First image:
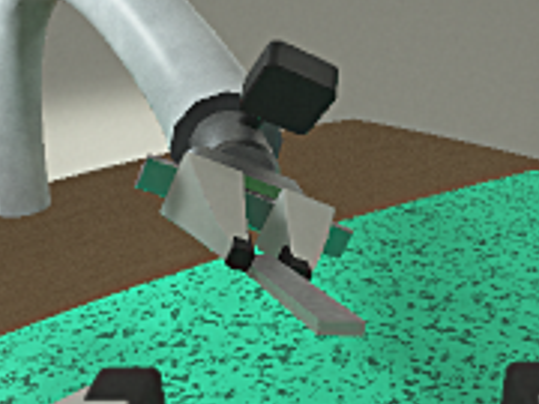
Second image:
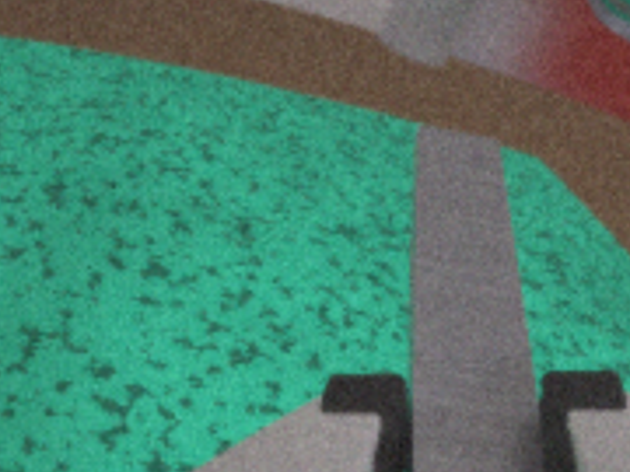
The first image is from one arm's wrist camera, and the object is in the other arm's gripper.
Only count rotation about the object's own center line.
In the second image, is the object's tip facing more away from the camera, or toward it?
away
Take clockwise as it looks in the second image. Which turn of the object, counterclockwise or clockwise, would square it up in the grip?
counterclockwise
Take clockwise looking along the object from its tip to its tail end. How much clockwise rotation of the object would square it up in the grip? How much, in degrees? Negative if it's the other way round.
14.3
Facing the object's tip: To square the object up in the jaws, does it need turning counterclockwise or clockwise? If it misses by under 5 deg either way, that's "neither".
clockwise
